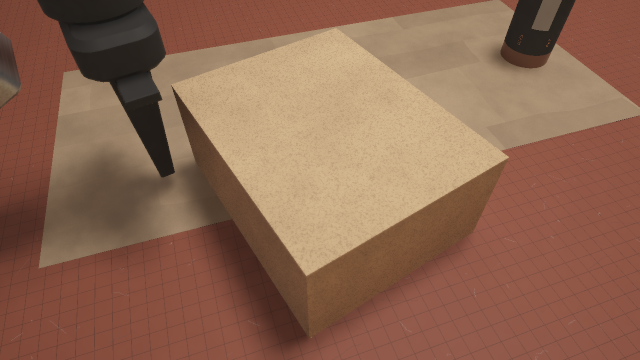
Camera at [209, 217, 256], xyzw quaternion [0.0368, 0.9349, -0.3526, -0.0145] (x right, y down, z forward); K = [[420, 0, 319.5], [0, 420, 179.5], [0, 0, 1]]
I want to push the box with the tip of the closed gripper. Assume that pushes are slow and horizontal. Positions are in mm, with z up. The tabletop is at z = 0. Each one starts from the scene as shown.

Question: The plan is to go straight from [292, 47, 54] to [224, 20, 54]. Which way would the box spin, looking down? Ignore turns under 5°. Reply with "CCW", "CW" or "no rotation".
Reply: no rotation

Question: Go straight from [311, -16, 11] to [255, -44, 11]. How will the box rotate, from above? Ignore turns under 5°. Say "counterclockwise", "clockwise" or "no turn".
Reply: clockwise
